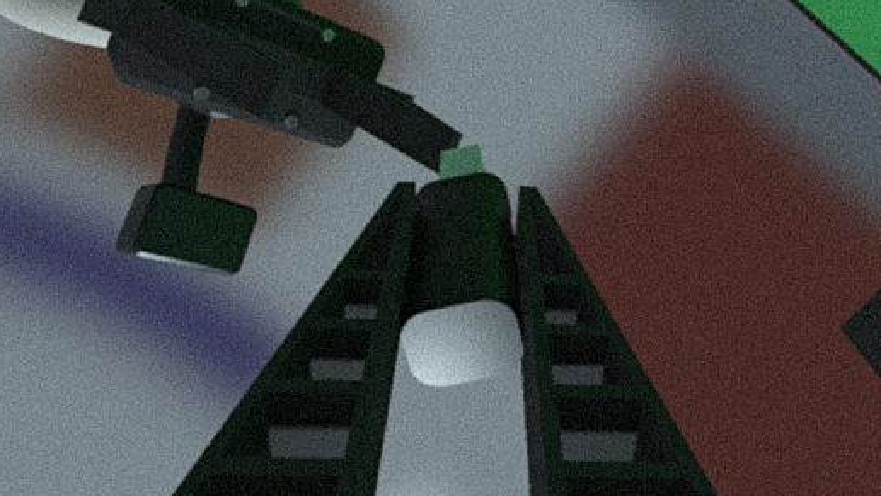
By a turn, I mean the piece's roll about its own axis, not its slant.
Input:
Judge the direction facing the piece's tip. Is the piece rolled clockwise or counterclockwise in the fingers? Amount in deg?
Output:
14° clockwise
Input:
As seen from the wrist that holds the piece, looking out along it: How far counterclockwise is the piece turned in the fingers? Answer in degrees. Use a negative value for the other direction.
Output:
14
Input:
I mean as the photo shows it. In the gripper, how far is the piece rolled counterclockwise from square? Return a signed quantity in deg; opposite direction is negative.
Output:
14
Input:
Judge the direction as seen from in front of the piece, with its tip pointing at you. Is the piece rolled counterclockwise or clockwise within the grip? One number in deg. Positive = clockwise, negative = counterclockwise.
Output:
14
